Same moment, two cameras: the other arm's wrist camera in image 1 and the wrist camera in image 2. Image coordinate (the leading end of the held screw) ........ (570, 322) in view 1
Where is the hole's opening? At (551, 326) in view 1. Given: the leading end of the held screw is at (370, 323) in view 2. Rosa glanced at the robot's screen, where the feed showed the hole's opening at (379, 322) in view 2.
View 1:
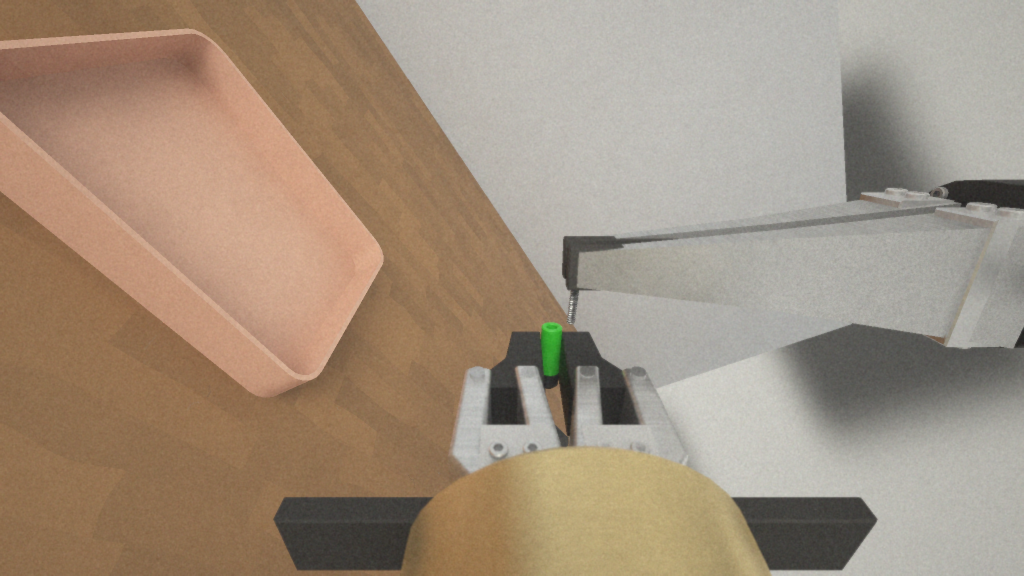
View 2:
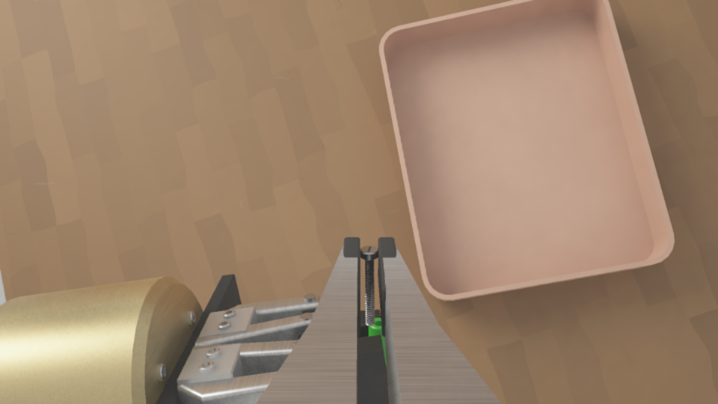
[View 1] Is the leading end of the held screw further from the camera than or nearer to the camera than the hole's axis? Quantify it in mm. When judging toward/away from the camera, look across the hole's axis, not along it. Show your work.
View 1: tip at (570, 322), hole at (551, 326)
View 2: tip at (370, 323), hole at (379, 322)
Let g be the gap along the axis, d the offset away from view 1's camera, and s the offset to the right in view 1
s ≈ 6.2 mm
In view 1 it looks 1.6 mm out along the axis: 0.9 g + 0.45 d - 0.01 s = 1.6
In view 2 it looks -3.0 mm across the axis (right is positive): 0.99 d - 0.11 s = -3.0
Solving: g = 3.0 mm, d = -2.3 mm
=> Nearer, 2.3 mm
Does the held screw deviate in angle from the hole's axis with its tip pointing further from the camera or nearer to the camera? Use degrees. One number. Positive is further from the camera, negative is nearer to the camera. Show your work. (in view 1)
If it were straight, the held screw would be seen about 64° from end-on
It's seen about 64° from end-on
Its tail end leans 64 - 64 = 0°
=> 0
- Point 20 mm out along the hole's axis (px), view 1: (555, 271)
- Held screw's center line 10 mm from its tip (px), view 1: (574, 295)
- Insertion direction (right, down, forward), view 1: [-0.03, 0.93, 0.37]
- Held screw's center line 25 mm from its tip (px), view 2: (369, 252)
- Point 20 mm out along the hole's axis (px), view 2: (380, 266)
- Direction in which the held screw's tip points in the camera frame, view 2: [0.02, 0.93, 0.37]
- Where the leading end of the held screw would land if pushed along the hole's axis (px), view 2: (370, 332)
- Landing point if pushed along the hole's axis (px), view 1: (569, 331)
